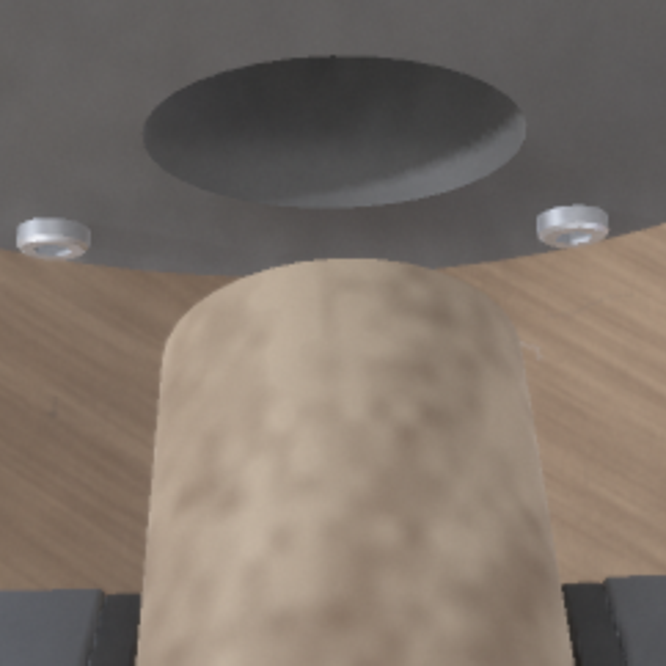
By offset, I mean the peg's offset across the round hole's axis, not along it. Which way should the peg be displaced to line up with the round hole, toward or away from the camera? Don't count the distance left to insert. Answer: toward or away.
toward

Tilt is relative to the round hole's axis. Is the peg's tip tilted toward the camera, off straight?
No.

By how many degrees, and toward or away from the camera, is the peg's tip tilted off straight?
19 degrees, away from the camera.
